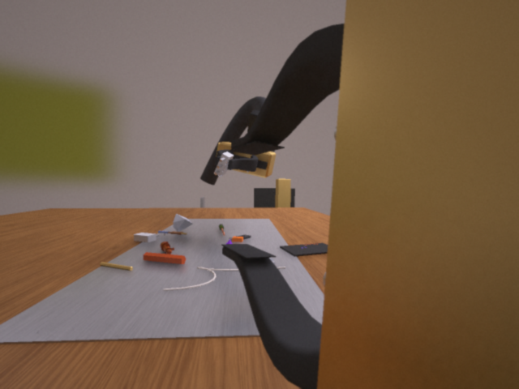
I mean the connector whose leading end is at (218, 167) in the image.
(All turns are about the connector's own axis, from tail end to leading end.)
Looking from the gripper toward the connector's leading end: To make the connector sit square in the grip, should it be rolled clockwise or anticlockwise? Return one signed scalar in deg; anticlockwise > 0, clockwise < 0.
-17
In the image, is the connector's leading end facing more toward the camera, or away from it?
Toward
